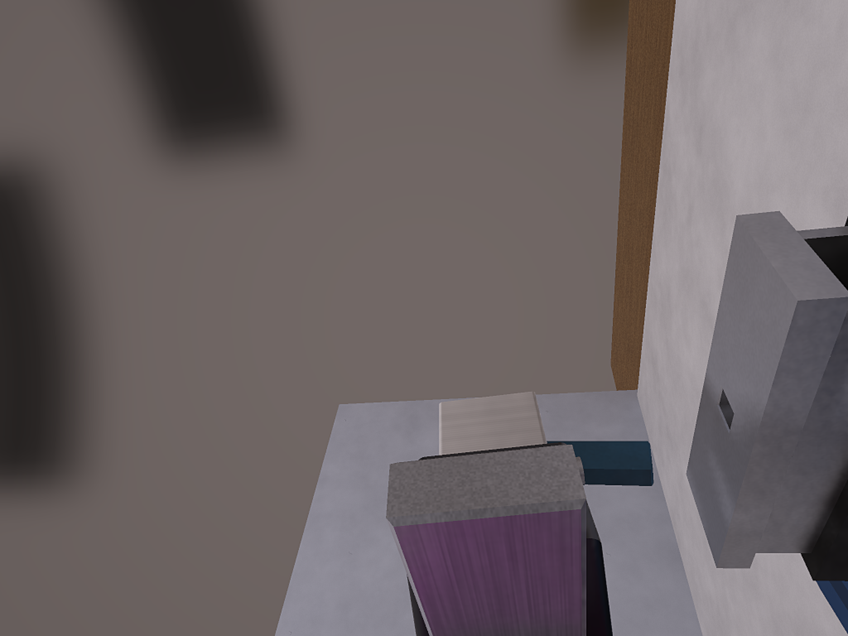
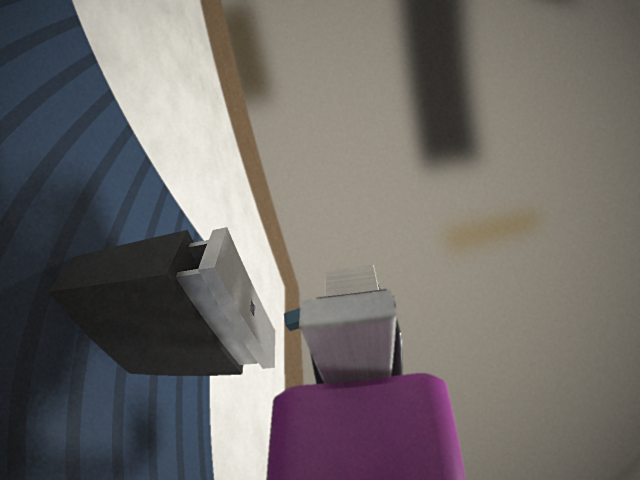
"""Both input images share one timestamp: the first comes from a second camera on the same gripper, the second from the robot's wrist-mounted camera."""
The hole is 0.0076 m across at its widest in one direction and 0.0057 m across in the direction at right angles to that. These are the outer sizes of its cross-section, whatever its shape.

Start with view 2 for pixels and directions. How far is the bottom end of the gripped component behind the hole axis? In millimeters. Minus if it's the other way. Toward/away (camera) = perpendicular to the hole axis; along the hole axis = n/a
-8.9
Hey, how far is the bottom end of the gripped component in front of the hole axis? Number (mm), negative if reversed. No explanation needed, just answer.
+8.9
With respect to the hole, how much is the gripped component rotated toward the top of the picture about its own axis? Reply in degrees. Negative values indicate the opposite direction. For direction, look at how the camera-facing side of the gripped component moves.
-1.4
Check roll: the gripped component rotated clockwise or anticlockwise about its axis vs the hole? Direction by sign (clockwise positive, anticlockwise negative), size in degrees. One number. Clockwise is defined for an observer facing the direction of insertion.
-1.4
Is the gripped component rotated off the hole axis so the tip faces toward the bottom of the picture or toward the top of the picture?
down
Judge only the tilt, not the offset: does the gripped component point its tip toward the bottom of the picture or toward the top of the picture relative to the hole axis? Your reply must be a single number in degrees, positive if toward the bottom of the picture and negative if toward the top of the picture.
+9.5
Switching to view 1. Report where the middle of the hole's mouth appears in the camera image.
x=725, y=409
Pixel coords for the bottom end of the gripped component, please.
x=651, y=463
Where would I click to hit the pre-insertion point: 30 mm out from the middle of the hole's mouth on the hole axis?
x=582, y=415
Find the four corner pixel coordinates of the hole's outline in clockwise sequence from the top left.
x=721, y=387, x=733, y=413, x=728, y=431, x=717, y=404
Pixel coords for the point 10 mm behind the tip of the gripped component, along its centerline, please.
x=601, y=462
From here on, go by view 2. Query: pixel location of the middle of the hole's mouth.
x=253, y=307
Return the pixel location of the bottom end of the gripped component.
x=286, y=322
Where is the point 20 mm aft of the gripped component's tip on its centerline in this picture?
x=327, y=308
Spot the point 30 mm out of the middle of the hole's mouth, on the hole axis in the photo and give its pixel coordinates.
x=311, y=298
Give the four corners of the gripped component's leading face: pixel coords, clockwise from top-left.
x=283, y=314, x=286, y=319, x=288, y=330, x=285, y=325
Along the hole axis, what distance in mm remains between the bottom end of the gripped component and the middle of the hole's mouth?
17.7 mm
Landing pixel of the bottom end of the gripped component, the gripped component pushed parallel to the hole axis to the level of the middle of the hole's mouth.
x=250, y=327
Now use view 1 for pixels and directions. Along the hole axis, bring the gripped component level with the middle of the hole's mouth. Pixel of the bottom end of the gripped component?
x=745, y=460
